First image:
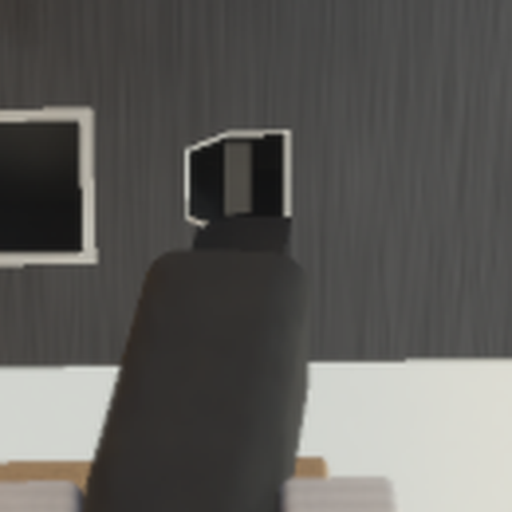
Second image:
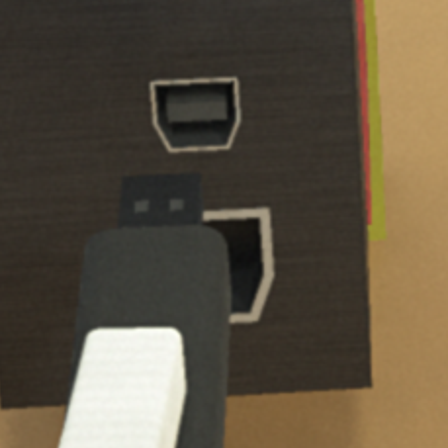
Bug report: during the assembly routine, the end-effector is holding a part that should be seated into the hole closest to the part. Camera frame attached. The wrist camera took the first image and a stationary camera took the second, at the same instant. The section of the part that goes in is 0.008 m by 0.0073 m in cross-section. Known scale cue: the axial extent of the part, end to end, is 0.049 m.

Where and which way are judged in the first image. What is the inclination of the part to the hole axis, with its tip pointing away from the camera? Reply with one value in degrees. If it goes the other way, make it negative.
1
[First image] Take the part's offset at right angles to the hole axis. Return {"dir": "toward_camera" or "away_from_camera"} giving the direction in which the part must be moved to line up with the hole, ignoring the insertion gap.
{"dir": "away_from_camera"}
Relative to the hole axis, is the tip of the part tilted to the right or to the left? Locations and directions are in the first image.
Right
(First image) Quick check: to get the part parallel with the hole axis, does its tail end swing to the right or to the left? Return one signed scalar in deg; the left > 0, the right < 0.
-7
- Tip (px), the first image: [244, 261]
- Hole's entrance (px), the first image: [237, 183]
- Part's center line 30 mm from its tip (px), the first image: [200, 456]
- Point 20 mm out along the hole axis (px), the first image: [243, 293]
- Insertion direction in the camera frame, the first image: [0.08, -0.56, 0.83]
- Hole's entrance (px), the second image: [196, 114]
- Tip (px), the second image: [164, 201]
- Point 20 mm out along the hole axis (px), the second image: [189, 203]
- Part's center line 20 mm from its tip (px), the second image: [154, 321]
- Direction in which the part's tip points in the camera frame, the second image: [-0.09, -0.53, 0.84]
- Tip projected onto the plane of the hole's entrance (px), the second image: [173, 115]
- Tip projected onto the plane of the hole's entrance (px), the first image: [238, 155]
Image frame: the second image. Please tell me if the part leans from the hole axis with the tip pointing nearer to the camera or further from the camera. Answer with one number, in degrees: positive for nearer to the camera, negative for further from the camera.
7
